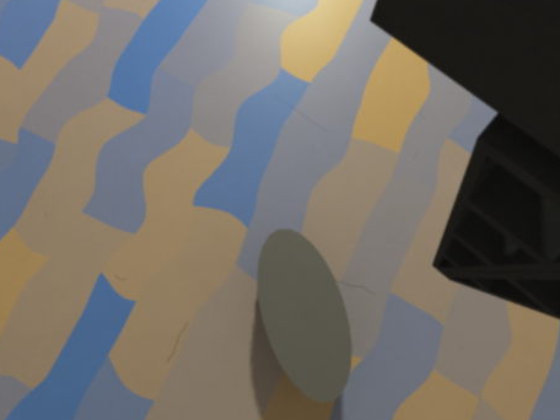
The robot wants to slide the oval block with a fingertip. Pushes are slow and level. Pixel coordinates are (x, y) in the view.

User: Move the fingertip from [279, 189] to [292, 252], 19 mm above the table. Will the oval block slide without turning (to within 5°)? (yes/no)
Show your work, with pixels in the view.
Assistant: In the view, it goes mostly down.
The center of mass is at [301, 310].
The push's line passes through the center of mass.
Pushing down, through the center of mass, slides it with almost no turn.
Answer: yes
